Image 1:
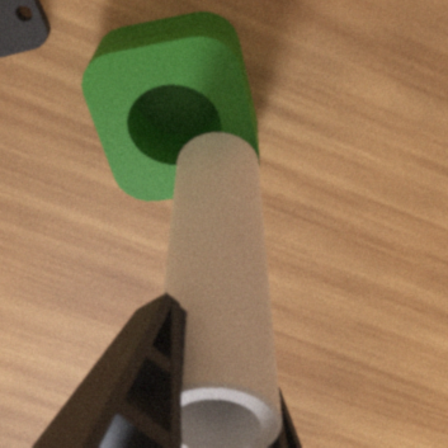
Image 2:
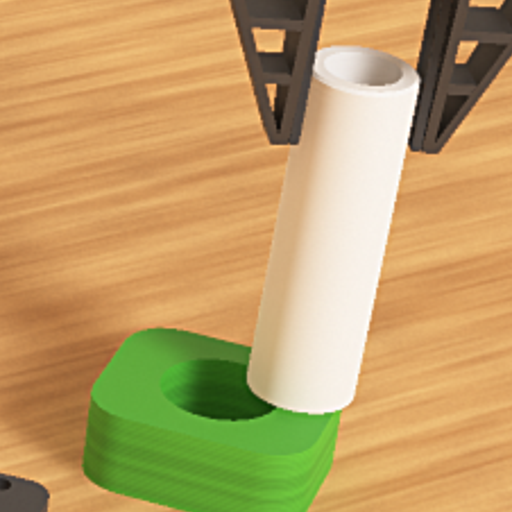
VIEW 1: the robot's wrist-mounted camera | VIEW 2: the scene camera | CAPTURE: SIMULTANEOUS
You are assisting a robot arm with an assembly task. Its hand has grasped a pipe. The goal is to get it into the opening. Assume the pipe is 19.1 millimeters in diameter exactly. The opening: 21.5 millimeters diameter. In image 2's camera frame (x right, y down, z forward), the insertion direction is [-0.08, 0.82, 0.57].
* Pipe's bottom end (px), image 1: (217, 166)
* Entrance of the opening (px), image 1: (174, 126)
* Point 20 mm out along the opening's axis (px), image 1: (164, 180)
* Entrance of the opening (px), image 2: (220, 389)
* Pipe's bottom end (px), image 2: (300, 385)
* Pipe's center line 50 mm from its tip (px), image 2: (352, 126)
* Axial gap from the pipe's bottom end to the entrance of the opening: 0 mm
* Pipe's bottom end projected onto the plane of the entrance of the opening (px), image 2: (299, 387)
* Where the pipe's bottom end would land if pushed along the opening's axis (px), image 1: (217, 165)
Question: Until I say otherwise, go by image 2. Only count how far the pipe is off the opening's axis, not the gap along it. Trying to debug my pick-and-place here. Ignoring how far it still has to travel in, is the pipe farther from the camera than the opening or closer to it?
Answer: Farther
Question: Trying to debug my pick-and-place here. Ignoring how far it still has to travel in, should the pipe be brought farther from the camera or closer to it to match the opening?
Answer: Closer
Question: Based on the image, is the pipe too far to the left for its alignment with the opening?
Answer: No
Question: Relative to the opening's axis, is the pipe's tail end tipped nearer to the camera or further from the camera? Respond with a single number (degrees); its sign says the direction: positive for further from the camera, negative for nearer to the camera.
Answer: 0
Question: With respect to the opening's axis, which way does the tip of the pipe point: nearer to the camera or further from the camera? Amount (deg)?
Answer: 0°
